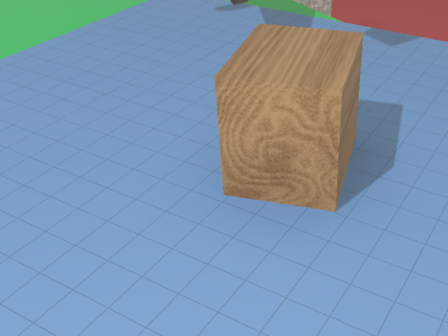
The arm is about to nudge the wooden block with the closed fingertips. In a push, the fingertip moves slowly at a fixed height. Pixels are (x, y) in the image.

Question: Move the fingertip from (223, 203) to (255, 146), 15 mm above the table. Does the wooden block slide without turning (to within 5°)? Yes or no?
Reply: No
